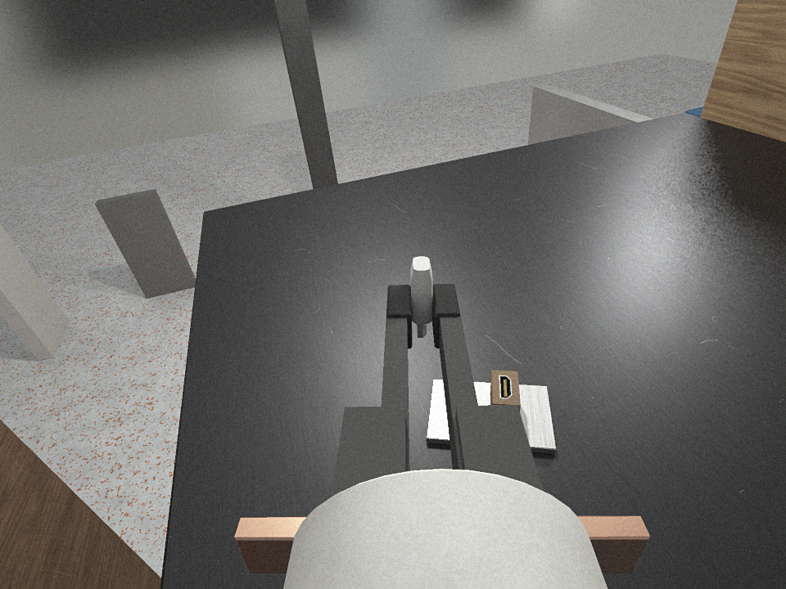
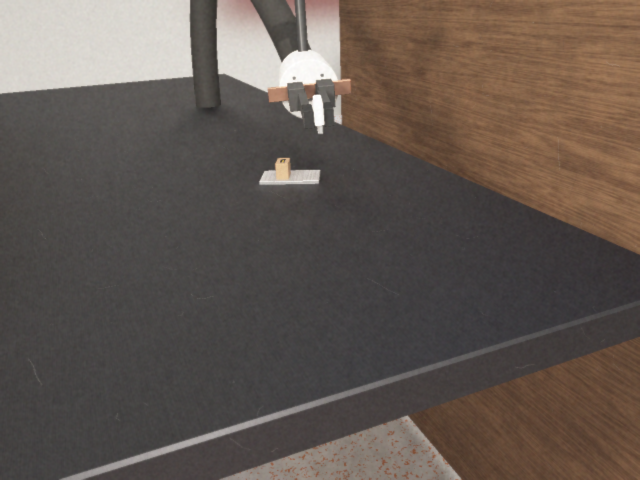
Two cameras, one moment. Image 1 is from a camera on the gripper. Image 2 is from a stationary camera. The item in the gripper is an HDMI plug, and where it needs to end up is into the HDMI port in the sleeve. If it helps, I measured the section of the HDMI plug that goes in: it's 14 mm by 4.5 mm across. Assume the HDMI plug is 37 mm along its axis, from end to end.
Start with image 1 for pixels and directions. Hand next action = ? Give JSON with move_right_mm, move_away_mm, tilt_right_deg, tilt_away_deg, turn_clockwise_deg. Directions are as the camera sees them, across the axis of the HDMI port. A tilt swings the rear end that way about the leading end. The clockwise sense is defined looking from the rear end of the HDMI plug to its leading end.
{"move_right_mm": 42.1, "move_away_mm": -6.5, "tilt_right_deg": -2, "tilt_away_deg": -6, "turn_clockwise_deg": 9}

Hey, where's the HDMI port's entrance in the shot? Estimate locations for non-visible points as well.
[505, 386]

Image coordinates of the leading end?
[421, 329]

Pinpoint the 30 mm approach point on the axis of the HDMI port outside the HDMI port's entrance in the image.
[509, 344]

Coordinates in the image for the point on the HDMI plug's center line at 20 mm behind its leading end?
[421, 295]

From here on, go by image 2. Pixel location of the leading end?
[320, 131]

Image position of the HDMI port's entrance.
[282, 160]

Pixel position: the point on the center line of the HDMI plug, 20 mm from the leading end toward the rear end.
[318, 113]

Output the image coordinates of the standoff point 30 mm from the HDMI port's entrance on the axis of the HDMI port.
[281, 133]

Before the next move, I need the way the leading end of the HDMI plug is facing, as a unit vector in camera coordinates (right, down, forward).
[0.08, 0.88, 0.48]

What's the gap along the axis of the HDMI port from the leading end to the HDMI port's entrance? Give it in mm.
33 mm

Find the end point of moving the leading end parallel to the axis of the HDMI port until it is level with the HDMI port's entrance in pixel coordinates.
[321, 161]

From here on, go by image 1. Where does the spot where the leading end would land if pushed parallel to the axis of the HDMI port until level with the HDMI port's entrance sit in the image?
[424, 374]
